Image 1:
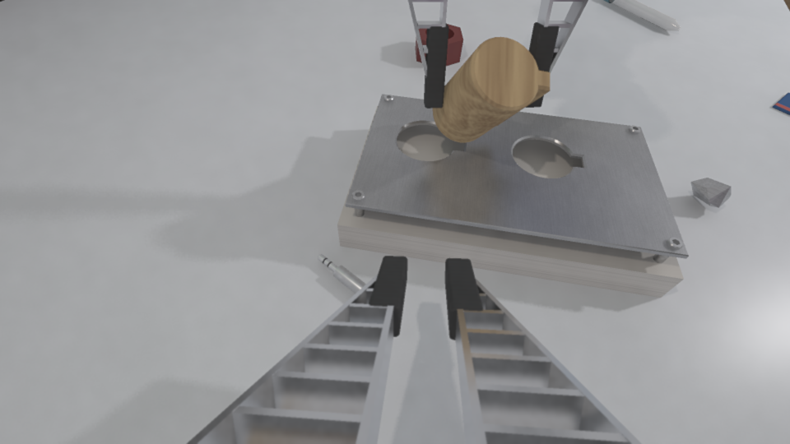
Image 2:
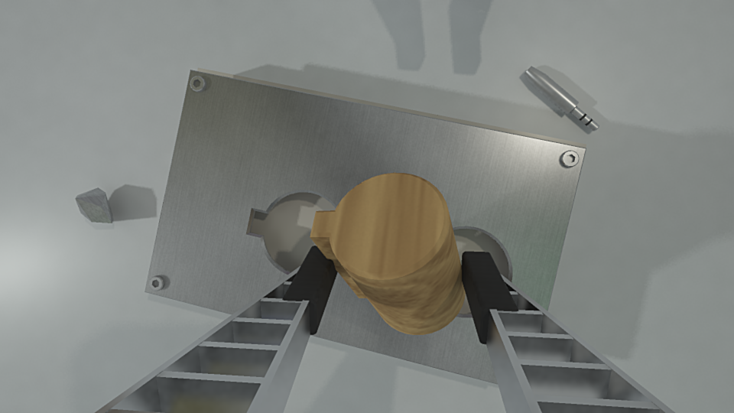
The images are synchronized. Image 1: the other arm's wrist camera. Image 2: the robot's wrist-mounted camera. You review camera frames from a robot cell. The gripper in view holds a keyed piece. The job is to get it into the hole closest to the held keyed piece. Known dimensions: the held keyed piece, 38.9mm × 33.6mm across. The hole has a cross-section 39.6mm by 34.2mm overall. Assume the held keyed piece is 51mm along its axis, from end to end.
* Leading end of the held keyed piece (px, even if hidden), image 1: (460, 114)
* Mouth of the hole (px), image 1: (426, 139)
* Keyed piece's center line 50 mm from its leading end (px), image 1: (506, 72)
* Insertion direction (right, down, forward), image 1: [-0.03, 0.62, 0.78]
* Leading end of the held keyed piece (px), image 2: (419, 290)
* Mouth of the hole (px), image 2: (465, 272)
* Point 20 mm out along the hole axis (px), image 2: (472, 281)
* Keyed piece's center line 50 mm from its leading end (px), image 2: (386, 221)
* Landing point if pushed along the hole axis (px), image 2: (418, 282)
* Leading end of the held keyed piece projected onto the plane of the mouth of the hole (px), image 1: (456, 134)
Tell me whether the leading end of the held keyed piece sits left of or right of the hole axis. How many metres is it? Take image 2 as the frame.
Left, 0.0183 m
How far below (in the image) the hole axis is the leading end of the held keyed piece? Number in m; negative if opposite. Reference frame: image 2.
+0.0046
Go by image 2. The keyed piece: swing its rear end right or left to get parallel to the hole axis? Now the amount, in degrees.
Right, 10.9°
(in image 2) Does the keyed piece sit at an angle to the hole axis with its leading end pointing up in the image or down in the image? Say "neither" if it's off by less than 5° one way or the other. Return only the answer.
Down
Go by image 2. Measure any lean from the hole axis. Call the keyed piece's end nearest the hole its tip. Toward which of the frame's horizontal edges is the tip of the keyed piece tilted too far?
Toward the bottom edge
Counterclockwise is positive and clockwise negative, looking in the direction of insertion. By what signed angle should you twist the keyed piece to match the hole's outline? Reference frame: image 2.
-11.1°
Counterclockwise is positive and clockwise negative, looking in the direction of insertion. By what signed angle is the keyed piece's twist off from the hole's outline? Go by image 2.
+11.1°
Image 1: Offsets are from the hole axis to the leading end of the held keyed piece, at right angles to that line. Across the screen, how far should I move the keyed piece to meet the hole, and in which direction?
16.8 mm to the left
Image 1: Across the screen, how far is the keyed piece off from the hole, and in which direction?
16.8 mm to the right
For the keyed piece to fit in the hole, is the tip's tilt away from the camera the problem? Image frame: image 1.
Yes
